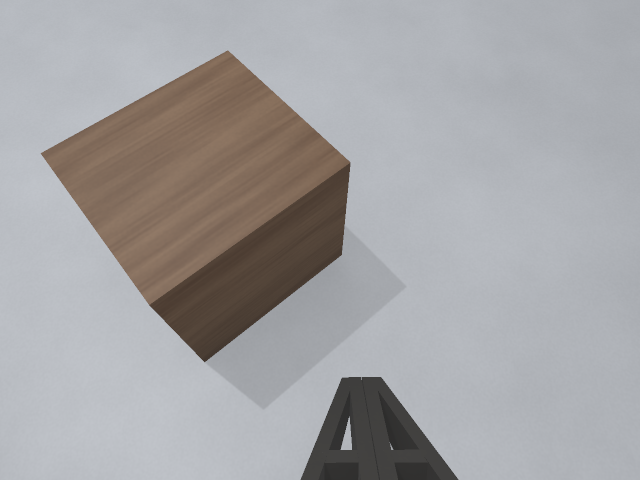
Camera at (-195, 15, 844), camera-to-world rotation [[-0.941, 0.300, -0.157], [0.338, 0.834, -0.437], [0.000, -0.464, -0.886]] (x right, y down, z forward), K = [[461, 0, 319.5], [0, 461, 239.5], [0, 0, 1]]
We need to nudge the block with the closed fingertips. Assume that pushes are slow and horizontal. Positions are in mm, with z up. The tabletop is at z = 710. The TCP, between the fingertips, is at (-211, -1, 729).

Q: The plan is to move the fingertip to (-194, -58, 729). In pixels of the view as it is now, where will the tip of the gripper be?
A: (233, 215)

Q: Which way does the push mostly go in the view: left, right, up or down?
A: up

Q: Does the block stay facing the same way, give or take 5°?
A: No.
